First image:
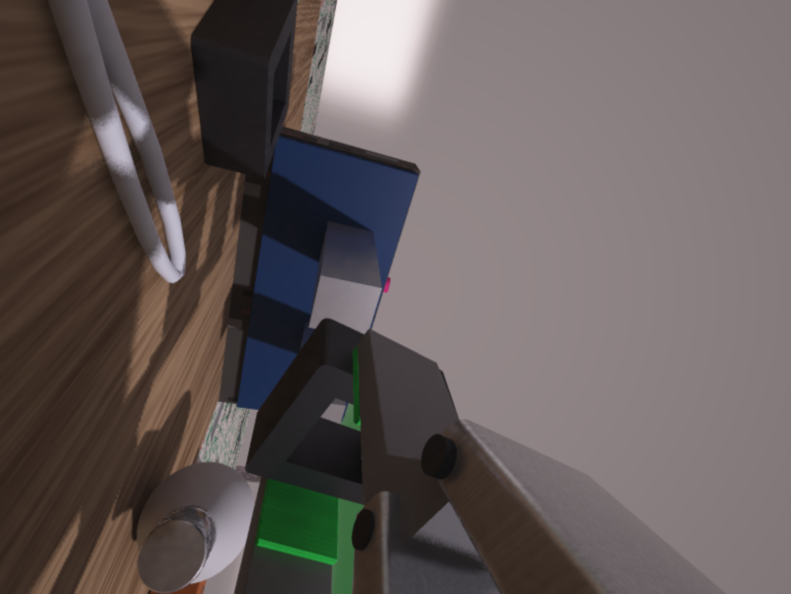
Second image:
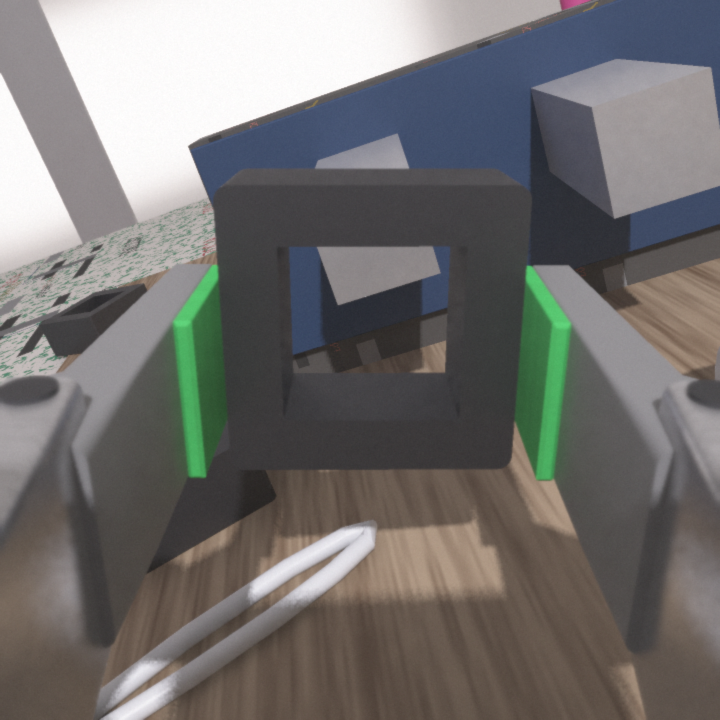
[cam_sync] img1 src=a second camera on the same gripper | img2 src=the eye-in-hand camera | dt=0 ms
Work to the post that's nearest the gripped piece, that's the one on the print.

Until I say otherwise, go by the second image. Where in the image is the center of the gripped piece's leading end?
(369, 299)
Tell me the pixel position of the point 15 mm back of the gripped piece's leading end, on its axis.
(371, 330)
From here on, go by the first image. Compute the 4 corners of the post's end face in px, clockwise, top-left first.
(320, 275), (381, 288), (366, 337), (308, 327)
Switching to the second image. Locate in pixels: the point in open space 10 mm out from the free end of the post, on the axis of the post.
(372, 251)
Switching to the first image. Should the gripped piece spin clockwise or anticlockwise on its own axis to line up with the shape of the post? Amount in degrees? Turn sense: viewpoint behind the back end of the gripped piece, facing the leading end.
Anticlockwise, 18°
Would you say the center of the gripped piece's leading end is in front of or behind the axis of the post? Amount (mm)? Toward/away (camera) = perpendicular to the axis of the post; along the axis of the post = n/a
Behind, 0.3 mm
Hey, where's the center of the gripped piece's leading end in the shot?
(350, 393)
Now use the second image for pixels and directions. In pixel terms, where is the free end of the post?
(372, 239)
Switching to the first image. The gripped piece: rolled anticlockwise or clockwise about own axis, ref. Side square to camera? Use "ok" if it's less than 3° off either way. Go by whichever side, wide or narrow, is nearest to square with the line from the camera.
Clockwise
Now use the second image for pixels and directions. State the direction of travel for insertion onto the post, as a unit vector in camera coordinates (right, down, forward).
[0.01, -0.39, 0.92]
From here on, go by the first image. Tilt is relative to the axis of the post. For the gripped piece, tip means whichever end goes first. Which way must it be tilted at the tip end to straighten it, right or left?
right
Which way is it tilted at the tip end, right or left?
left
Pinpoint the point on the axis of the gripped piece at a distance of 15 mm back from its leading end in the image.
(352, 436)
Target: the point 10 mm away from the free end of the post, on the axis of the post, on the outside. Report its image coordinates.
(344, 322)
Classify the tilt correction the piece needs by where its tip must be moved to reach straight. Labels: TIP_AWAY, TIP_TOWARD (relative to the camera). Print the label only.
TIP_AWAY
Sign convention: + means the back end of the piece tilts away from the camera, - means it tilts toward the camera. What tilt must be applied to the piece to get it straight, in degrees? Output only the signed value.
-2
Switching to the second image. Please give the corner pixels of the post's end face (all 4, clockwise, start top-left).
(301, 204), (409, 168), (440, 273), (338, 305)
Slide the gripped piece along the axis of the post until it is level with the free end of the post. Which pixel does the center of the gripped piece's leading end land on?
(368, 229)
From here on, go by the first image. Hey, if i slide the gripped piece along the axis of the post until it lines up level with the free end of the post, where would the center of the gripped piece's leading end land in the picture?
(350, 308)
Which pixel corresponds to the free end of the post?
(344, 308)
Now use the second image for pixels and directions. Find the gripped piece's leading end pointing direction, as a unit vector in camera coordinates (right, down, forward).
[-0.01, -0.35, 0.94]
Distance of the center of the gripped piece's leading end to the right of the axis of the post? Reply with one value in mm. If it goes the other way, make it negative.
-0.8
